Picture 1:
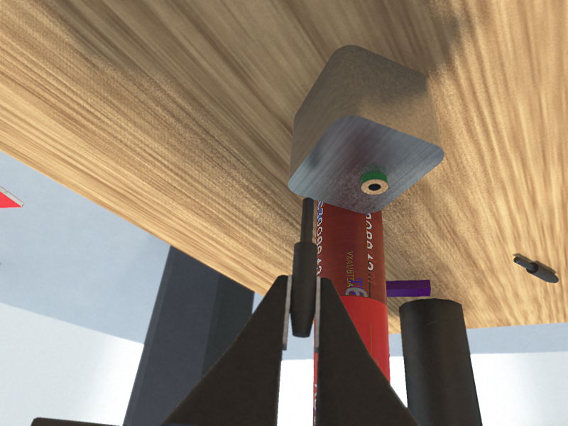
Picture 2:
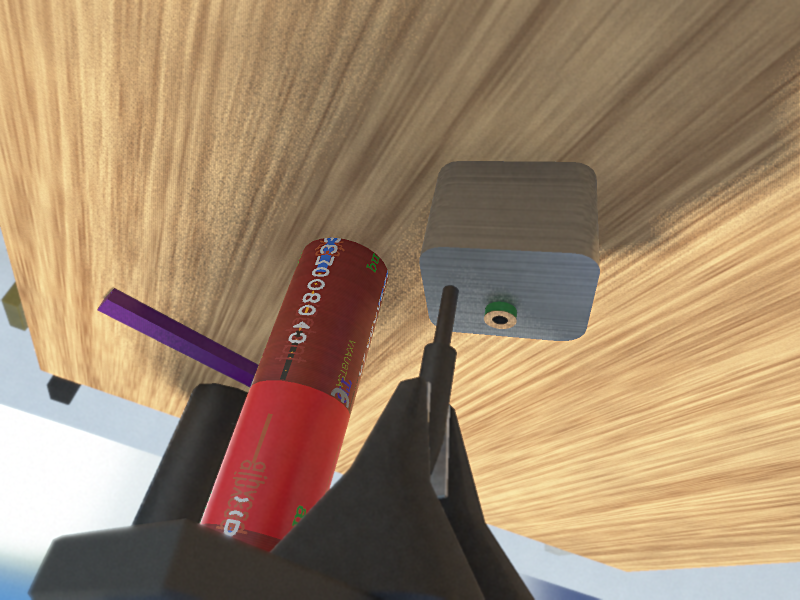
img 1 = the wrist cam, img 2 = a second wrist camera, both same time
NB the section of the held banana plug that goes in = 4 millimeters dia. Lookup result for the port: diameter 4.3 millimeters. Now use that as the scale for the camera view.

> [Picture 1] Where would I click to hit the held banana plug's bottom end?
(308, 199)

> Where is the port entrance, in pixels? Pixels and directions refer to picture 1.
(374, 187)

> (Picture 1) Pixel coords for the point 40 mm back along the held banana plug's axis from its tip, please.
(302, 315)

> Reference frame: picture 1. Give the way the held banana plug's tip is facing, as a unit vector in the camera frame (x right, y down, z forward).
[0.08, -0.84, 0.54]

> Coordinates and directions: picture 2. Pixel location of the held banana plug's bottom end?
(451, 288)

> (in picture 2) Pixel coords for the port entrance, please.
(500, 320)

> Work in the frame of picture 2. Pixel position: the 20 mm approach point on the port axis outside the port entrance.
(493, 385)

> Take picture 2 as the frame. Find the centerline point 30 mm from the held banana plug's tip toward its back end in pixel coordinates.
(432, 399)

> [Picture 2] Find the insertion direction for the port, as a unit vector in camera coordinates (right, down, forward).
[0.20, -0.79, 0.58]

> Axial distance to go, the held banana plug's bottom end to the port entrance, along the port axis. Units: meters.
0.0046 m

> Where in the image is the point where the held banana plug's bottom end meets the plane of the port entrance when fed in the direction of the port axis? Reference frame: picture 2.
(453, 273)

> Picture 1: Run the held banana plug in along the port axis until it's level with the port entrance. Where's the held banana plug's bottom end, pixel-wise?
(309, 188)

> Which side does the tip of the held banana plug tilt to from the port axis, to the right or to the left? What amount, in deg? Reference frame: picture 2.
0°

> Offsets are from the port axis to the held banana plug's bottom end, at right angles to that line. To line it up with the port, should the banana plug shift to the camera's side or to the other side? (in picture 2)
the other side

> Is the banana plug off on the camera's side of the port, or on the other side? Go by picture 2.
the camera's side

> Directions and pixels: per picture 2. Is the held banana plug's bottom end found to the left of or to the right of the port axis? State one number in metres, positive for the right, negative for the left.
-0.0136

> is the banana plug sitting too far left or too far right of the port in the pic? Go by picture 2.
too far left
